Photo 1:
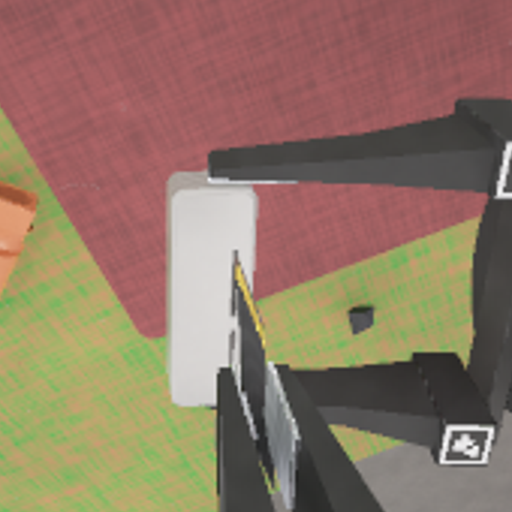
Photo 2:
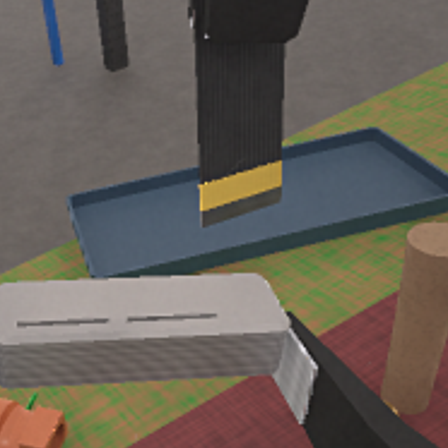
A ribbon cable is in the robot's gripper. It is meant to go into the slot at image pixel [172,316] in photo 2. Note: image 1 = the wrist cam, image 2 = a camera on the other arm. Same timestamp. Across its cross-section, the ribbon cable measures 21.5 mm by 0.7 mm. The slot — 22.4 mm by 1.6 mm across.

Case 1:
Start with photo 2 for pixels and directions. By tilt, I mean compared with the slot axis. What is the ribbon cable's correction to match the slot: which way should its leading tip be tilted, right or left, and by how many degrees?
Left, 10 degrees
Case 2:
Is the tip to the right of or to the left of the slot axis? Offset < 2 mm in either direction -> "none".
Right
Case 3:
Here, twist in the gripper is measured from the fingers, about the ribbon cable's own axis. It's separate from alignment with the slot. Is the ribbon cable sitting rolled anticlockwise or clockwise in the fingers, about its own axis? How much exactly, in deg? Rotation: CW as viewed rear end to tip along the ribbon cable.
21° anticlockwise
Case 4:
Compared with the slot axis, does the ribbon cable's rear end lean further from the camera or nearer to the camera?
Further
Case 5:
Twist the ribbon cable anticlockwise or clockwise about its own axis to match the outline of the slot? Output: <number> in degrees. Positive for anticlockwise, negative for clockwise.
-20
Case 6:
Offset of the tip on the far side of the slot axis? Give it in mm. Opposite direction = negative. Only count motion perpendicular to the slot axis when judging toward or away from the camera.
5.5
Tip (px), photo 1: (249, 290)
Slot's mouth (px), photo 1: (234, 285)
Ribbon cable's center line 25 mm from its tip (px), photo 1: (253, 355)
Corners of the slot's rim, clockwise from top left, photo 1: (233, 250), (238, 250), (235, 318), (230, 318)
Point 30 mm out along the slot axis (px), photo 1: (252, 339)
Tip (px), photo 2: (241, 214)
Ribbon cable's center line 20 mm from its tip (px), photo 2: (241, 126)
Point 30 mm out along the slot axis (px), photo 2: (186, 210)
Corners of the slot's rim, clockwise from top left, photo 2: (126, 316), (215, 312), (217, 316), (127, 321)
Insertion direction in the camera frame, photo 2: [-0.02, 0.83, 0.56]
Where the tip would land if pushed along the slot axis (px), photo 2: (223, 311)
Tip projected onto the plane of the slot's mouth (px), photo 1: (232, 244)
